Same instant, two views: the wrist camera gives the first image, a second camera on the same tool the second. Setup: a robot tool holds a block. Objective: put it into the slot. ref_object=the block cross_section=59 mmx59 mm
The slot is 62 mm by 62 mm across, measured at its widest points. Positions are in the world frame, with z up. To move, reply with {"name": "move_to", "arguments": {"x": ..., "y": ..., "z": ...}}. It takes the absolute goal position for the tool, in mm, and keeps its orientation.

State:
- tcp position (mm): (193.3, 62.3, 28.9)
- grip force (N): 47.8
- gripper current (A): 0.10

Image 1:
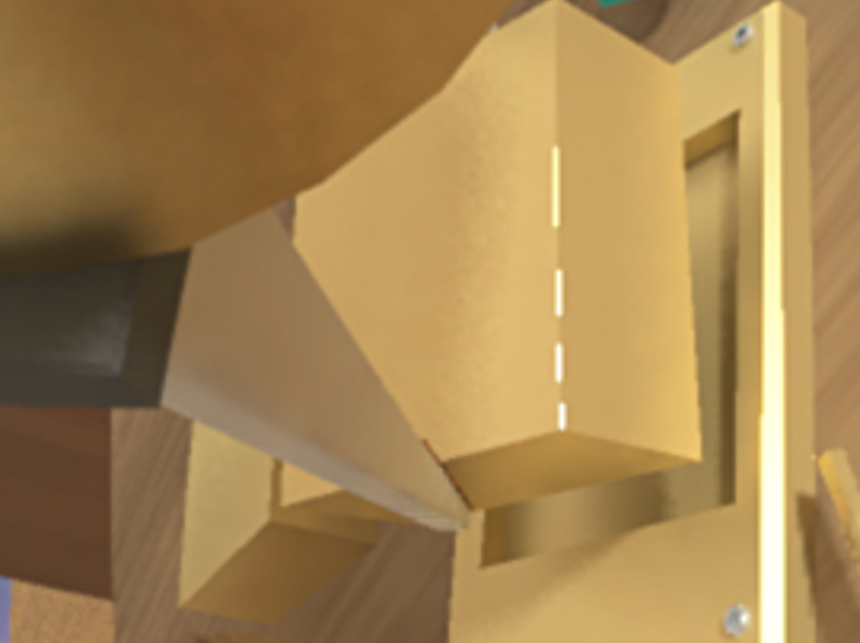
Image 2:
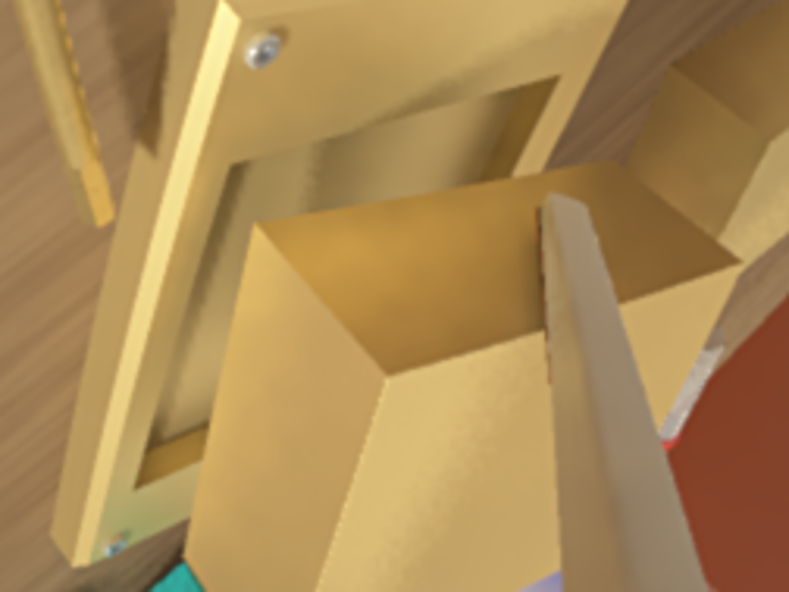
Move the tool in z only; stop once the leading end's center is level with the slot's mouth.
{"name": "move_to", "arguments": {"x": 193.3, "y": 62.3, "z": 16.0}}
